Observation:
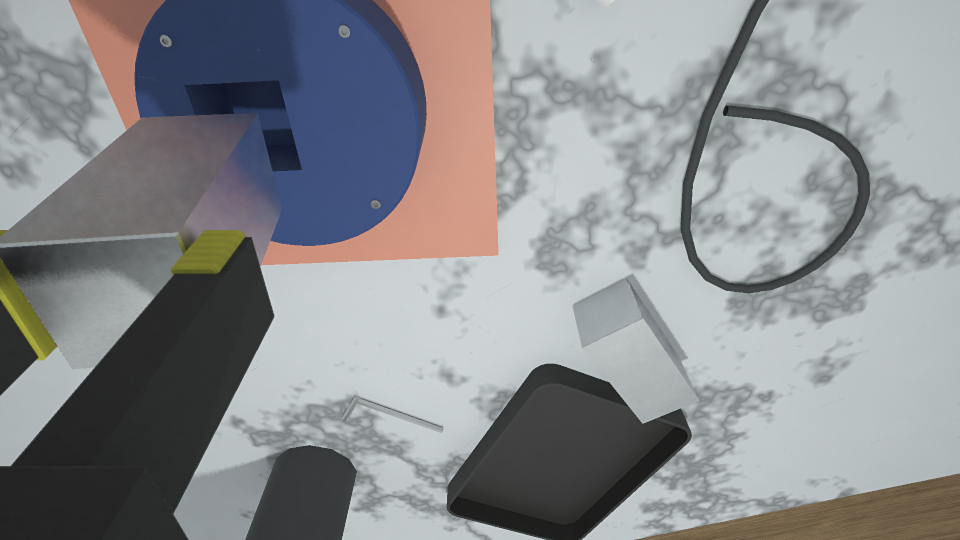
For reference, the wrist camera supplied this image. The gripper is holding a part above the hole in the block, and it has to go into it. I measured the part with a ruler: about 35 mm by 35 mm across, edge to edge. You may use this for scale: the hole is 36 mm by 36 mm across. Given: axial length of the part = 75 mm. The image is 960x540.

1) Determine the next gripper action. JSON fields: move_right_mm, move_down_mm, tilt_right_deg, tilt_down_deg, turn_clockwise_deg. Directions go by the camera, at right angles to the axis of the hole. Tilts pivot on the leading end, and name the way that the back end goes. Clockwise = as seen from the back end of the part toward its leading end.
{"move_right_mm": -3.7, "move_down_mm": 0.0, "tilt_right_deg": -8, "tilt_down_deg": -1, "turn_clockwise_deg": -3}

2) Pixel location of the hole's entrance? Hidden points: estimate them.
[245, 129]

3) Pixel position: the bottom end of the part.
[217, 165]

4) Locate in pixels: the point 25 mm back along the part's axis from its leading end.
[193, 200]

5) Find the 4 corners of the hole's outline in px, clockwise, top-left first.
[184, 85], [278, 80], [302, 170], [216, 174]

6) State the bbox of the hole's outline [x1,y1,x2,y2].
[184, 80, 302, 174]

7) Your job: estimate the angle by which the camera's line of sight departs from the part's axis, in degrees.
30

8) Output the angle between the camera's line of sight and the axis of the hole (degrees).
30

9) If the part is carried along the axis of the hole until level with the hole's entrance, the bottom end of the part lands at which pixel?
[255, 129]

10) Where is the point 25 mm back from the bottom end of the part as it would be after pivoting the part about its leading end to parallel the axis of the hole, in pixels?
[181, 199]
